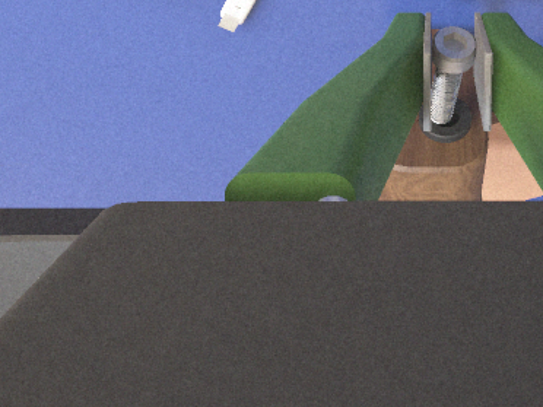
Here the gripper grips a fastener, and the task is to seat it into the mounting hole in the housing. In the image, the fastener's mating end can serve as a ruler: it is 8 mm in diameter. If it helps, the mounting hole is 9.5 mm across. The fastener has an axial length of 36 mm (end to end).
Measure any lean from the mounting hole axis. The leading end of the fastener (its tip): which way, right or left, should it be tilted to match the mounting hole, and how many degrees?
Right, 5°
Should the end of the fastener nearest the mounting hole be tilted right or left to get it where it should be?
right
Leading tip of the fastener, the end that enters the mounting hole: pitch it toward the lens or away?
Toward the lens
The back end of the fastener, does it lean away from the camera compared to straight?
No
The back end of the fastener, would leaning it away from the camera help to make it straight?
Yes
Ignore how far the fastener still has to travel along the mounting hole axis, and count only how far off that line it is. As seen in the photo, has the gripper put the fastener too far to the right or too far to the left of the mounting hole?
It has put it too far to the left.
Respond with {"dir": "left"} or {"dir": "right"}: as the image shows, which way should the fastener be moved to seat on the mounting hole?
{"dir": "right"}
